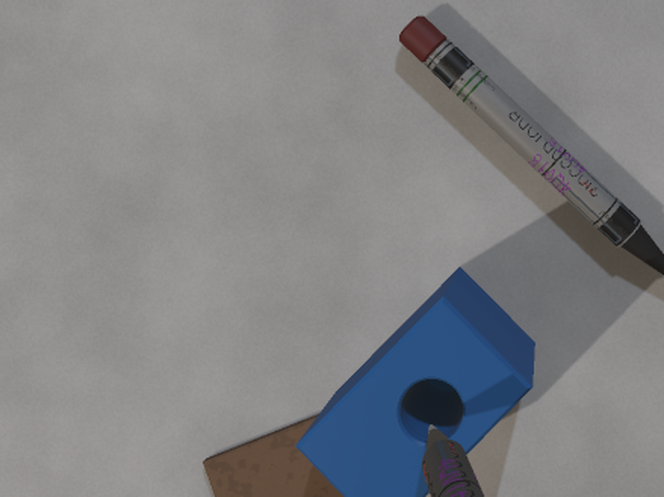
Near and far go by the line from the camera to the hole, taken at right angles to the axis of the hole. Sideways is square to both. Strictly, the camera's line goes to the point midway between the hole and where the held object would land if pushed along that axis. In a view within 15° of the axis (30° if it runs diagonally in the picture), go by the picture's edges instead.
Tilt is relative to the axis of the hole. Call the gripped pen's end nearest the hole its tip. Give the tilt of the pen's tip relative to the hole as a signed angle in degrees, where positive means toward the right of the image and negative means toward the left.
-15°
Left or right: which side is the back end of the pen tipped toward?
Right
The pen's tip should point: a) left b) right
b
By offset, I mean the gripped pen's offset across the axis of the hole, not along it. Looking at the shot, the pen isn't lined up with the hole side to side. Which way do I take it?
Left
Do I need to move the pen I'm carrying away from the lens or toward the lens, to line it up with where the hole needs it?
I need to move it toward the lens.
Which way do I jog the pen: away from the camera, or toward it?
toward
